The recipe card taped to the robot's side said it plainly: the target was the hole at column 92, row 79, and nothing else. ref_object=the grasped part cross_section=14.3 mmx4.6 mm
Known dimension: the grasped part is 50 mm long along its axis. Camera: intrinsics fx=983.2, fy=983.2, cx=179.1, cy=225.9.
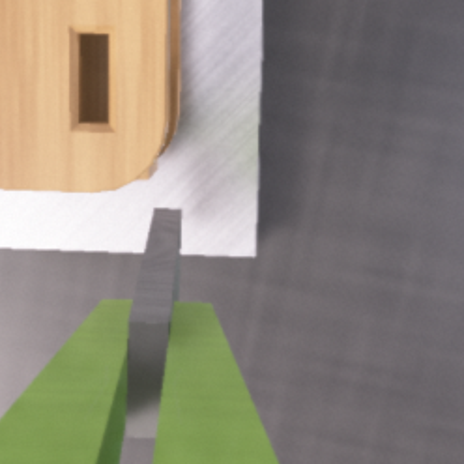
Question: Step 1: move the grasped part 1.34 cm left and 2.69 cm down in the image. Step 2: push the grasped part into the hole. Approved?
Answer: No. That move goes the wrong way. Swing the grasped part's tail end 4.7° left and 3.7° up in the image, pivoting on its tip. Shift the grasped part 1.34 cm left and 2.69 cm up in the image. Then slide it straight in.
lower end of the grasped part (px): (166, 250)
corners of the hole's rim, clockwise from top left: (76, 33), (107, 33), (108, 125), (77, 124)
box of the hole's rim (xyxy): [76, 33, 108, 125]
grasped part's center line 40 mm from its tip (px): (152, 346)
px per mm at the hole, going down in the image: 6.1
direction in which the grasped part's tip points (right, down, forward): [0.03, -0.27, 0.96]

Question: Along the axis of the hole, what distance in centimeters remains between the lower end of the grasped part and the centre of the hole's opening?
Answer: Hard to tell when looking along the axis: about 0.00 to 1.10 cm. A look from the side would help.
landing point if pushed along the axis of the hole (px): (172, 240)
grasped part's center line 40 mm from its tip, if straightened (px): (125, 325)
